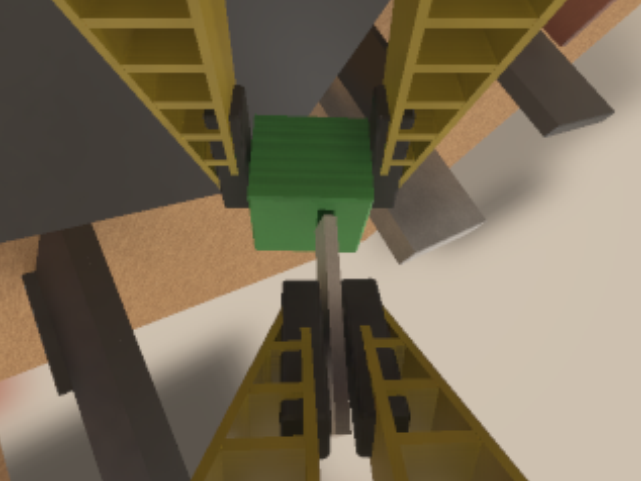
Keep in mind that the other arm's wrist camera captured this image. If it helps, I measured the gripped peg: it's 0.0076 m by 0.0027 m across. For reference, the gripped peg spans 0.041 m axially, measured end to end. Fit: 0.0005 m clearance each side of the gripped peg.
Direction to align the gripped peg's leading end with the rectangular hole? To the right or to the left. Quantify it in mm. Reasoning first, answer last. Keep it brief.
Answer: Leading end at (325, 223), rectangular hole at (325, 218)
Gap along the axis ≈ 1.2 mm
Pushed straight in, it lands at (325, 218)
Its miss has a component of 0.0 px to the right
Scale that way ≈ 4.56 px/mm
Offset = 0.0 / 4.56 = 0.0 mm
So: 0.0 mm
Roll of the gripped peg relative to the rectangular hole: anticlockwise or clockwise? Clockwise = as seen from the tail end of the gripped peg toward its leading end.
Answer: Clockwise
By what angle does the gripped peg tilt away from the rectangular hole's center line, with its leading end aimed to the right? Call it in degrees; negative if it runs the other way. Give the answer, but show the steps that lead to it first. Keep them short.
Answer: Leading end at (325, 223)
30 mm back along its center line: (333, 369)
If it were straight, that would be at (327, 369)
The difference has a component of 6.1 px to the right
At about 5.43 px/mm, that's 6.1 / 5.43 = 1.1 mm
Its tail end leans asin(1.1 / 30) = 2° that way, so its leading end points to the left
So: -2
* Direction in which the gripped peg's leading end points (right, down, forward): [-0.03, -0.85, 0.52]
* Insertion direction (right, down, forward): [0.01, -0.85, 0.52]
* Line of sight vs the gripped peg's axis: 64°
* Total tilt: 2°
